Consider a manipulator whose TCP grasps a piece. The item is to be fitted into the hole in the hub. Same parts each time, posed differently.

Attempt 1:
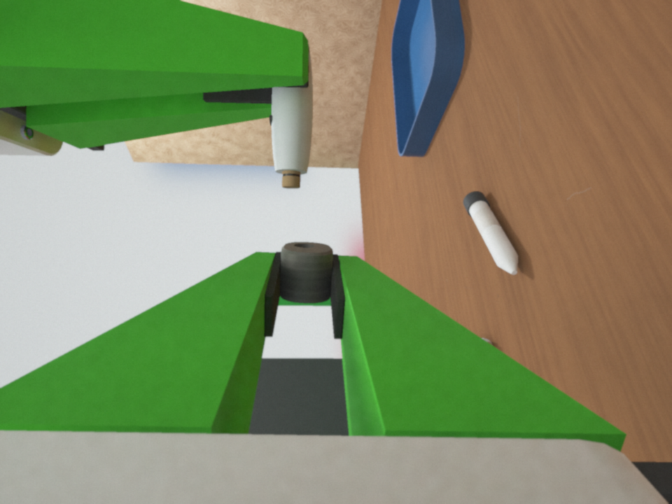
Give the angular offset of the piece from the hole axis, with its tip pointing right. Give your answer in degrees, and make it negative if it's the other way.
1
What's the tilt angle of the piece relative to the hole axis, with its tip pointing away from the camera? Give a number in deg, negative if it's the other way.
-12
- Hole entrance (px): [304, 245]
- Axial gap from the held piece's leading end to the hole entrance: 19 mm

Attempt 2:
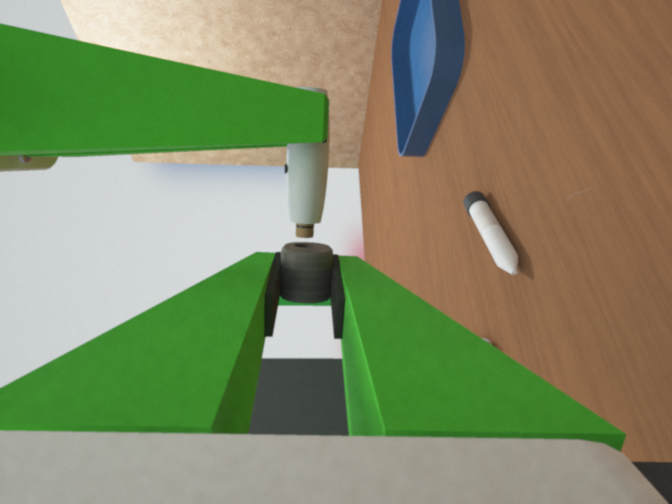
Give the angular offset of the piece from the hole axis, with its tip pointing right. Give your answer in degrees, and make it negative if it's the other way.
0
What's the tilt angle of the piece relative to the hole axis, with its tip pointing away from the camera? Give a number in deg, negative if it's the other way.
0
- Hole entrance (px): [304, 245]
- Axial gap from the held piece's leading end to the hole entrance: 3 mm

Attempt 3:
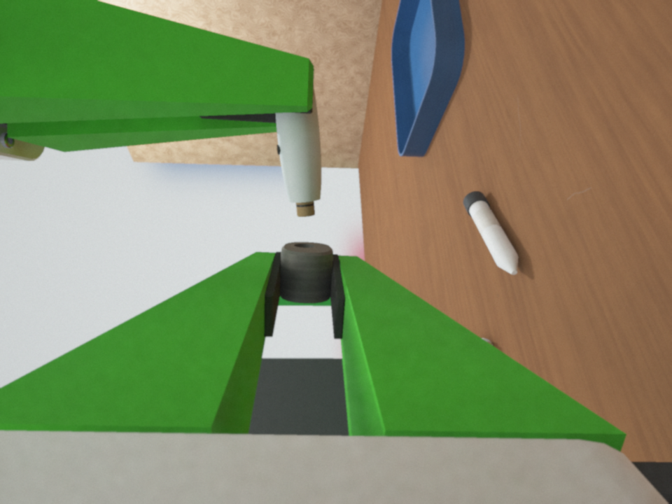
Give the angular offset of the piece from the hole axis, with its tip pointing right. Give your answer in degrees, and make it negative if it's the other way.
8
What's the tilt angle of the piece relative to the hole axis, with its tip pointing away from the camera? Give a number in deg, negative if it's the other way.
1
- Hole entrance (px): [304, 245]
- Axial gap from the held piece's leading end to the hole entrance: 10 mm

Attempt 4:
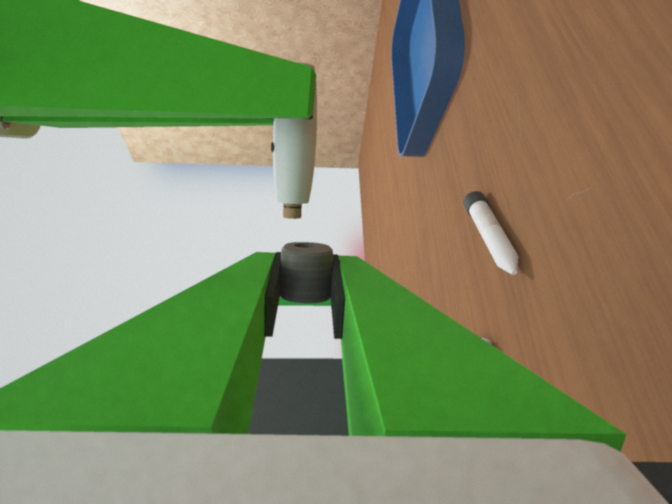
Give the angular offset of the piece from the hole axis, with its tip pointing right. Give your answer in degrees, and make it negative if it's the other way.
0
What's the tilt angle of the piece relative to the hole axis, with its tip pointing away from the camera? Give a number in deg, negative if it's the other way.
0
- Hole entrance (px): [304, 245]
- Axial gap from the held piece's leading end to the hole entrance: 9 mm

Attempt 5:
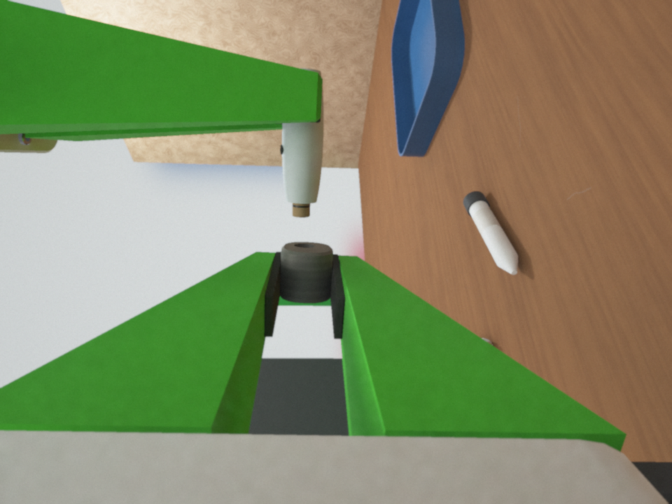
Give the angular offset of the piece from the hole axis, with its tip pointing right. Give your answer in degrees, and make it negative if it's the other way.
1
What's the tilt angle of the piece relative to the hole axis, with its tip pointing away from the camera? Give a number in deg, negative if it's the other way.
3
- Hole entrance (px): [304, 245]
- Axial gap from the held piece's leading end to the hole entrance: 9 mm

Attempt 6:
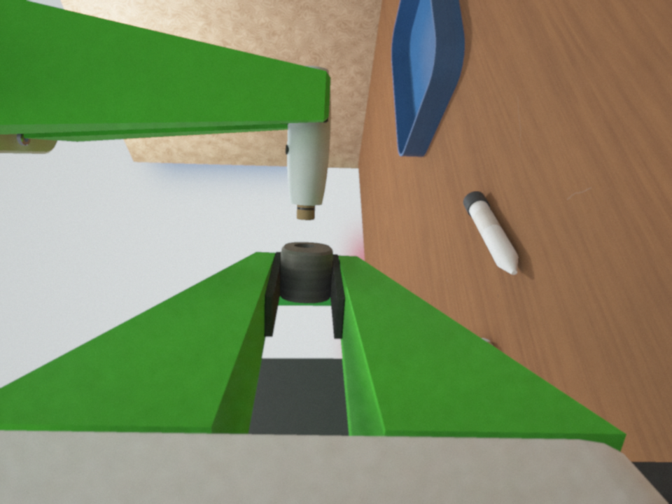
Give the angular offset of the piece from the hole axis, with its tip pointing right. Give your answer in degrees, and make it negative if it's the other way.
0
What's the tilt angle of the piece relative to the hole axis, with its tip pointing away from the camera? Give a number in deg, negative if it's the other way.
0
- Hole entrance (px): [304, 245]
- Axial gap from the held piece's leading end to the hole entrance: 9 mm

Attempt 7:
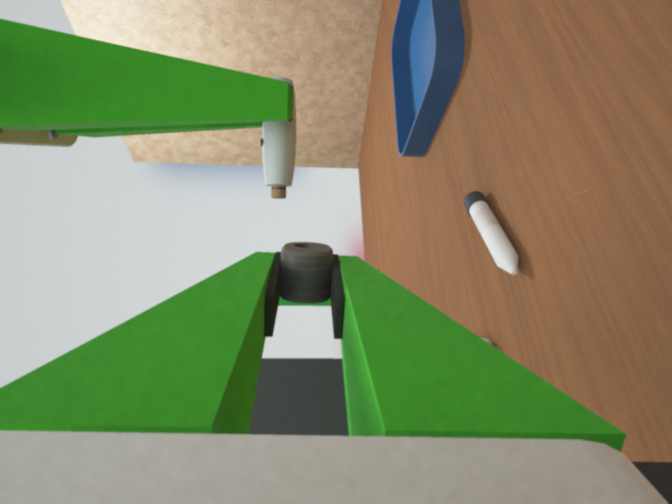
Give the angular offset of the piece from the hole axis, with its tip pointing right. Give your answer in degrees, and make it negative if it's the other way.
1
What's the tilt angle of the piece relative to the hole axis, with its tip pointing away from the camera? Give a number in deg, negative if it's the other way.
-10
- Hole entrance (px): [304, 245]
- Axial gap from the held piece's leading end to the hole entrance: 12 mm

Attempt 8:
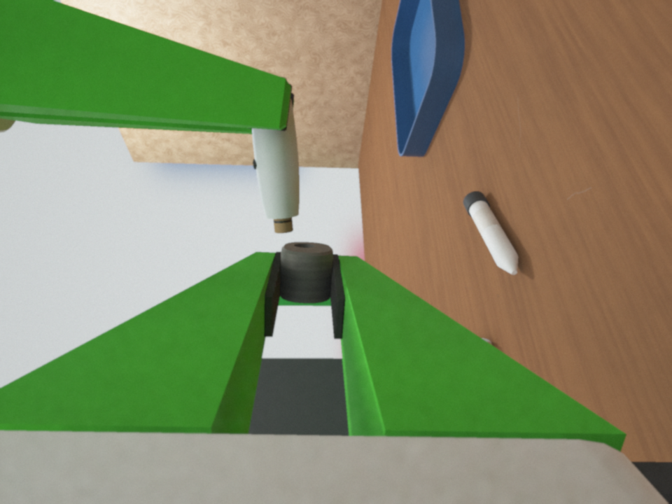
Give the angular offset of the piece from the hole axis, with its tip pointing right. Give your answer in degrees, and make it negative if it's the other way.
7
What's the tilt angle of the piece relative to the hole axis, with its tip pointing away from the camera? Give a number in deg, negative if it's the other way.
1
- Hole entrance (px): [304, 245]
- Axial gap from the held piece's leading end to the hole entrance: 5 mm
